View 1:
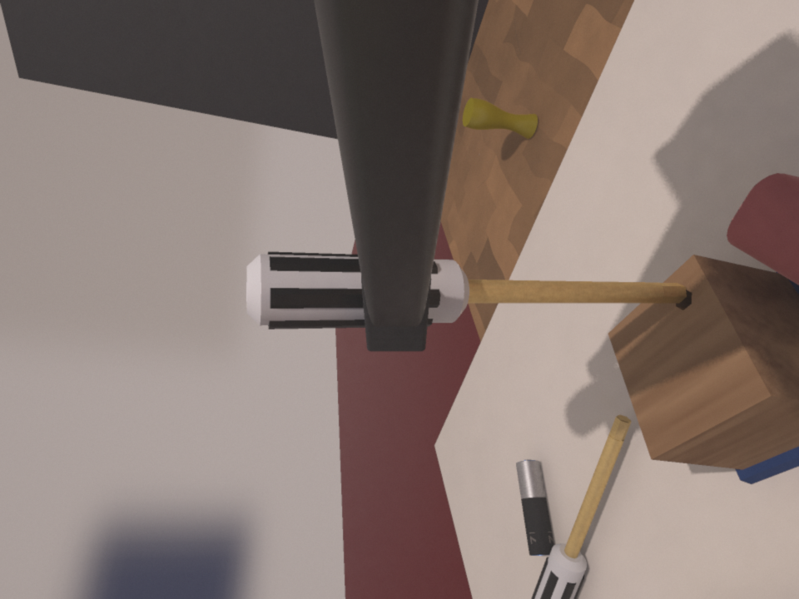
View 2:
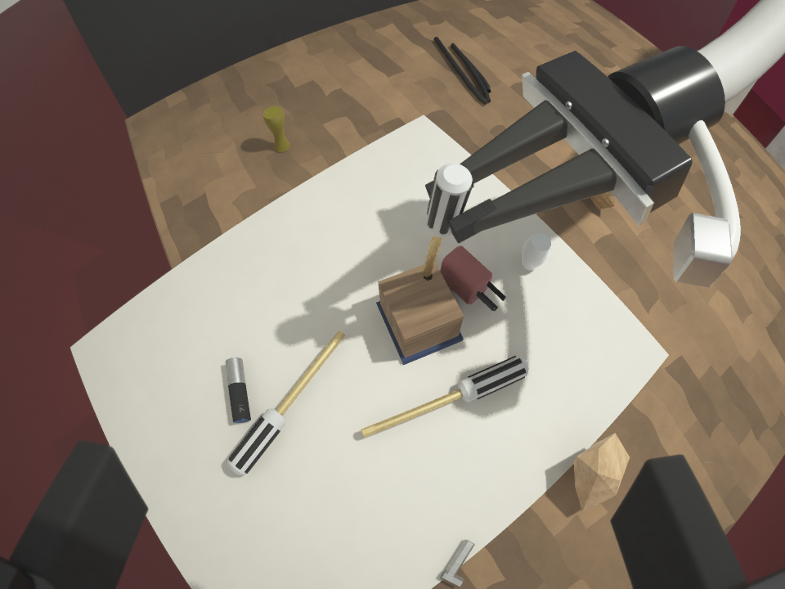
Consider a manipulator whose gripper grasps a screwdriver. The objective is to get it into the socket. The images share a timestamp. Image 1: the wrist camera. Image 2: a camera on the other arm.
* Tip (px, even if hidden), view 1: (679, 292)
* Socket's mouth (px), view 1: (683, 299)
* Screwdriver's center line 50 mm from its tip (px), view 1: (550, 292)
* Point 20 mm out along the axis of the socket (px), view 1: (630, 289)
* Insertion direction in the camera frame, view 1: [0.96, 0.16, 0.21]
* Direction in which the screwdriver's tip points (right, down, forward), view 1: [0.95, 0.00, 0.31]
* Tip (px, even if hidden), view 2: (426, 273)
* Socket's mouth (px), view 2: (428, 276)
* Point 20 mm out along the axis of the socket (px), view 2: (429, 262)
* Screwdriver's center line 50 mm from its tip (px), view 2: (434, 246)
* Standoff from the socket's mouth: 0.7 mm
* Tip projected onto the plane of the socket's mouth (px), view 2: (426, 273)
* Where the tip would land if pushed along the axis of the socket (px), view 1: (680, 293)
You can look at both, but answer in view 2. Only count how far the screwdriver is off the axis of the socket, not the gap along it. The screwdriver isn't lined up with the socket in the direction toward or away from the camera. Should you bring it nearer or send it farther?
Nearer
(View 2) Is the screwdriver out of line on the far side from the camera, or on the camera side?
On the far side from the camera, 2.3 mm.
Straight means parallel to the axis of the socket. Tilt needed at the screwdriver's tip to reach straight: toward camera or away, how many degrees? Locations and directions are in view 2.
Toward, 10°
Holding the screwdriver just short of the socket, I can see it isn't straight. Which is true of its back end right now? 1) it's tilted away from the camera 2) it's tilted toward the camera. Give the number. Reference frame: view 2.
2
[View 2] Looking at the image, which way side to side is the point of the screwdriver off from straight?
Left
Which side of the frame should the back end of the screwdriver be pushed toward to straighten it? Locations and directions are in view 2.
Left
